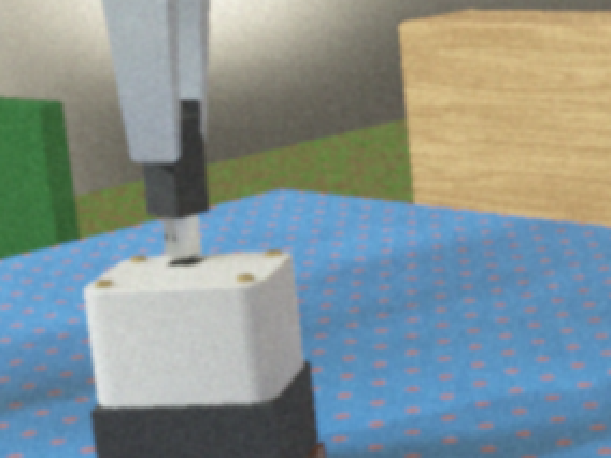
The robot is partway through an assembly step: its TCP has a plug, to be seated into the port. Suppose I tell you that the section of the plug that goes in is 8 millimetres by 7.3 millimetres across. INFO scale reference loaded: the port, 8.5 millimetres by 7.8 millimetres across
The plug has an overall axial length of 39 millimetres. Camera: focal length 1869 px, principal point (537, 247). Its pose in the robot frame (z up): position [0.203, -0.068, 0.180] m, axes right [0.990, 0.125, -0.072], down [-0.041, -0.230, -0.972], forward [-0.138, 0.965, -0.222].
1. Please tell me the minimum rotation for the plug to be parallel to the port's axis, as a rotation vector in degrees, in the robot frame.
[-1, -2, 0]
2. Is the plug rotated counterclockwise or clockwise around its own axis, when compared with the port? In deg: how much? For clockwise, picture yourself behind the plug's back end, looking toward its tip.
Hard to tell from this view: somewhere between 43.0 degrees clockwise and 7.0 degrees clockwise. I'd look again from closer, or from another side.
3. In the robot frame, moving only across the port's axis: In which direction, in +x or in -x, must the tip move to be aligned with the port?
+x
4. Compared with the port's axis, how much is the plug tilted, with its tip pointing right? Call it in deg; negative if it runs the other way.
-1.8
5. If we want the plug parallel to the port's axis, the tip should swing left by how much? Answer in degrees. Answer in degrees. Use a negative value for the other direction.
-1.8
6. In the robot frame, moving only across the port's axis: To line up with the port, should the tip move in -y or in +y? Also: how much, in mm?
-y, 2.9 mm
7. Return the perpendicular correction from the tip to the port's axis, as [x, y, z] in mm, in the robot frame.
[1.9, -2.9, 0.0]
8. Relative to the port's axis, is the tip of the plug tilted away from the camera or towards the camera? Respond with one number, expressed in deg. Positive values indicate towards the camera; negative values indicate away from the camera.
-1.5
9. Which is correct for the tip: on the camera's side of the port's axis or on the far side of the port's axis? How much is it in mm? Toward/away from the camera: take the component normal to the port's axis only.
Can't tell exactly from this view: somewhere between 7.0 mm to the camera's side and 6.0 mm to the far side. I'd look again from closer, or from another side.
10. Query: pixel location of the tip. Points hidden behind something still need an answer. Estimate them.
(181, 254)
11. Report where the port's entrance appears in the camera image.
(185, 262)
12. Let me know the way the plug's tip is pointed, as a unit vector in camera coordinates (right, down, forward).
[0.04, 0.97, 0.24]
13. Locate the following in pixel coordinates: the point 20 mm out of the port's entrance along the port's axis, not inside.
(177, 192)
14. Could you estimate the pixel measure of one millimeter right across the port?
3.6
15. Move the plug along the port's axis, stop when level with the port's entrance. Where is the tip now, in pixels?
(182, 260)
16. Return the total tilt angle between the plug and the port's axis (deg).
2.4 degrees
